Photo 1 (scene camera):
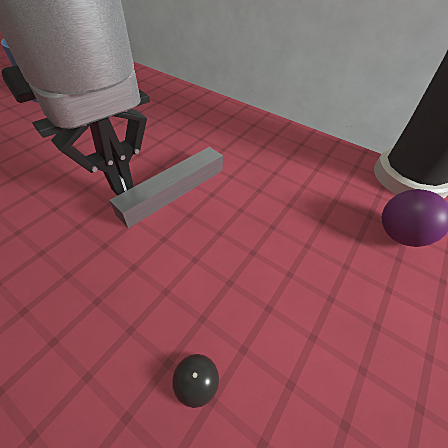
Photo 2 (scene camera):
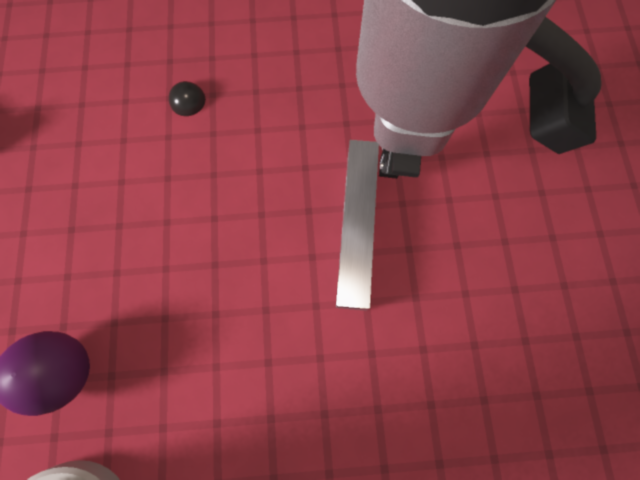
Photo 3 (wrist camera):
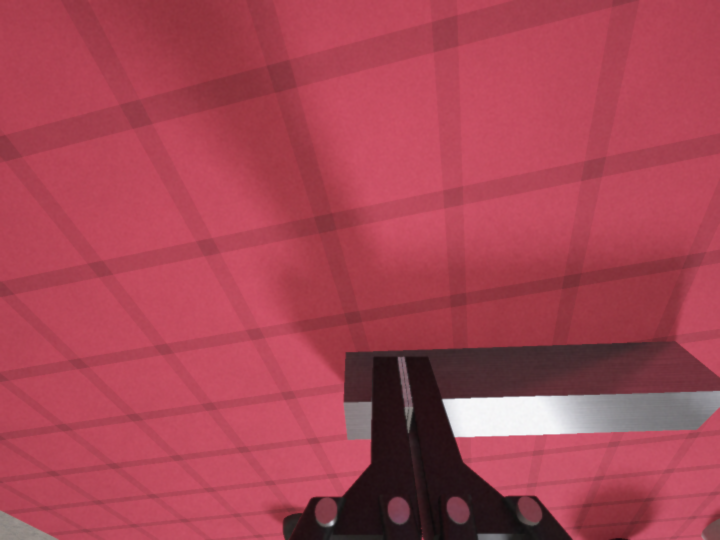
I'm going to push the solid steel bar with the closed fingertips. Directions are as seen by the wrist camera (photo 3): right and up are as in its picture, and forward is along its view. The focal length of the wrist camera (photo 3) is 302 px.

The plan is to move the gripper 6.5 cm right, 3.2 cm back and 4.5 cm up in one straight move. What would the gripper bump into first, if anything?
Nothing

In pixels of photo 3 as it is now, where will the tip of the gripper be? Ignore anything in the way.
(678, 233)

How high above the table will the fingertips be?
2.3 cm

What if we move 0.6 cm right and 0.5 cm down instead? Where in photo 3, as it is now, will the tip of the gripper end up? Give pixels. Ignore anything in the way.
(415, 386)

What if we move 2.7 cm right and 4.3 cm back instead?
(553, 440)

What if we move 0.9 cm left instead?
(372, 371)

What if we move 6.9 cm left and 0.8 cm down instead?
(201, 395)

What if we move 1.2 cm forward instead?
(395, 361)

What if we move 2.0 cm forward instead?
(392, 355)
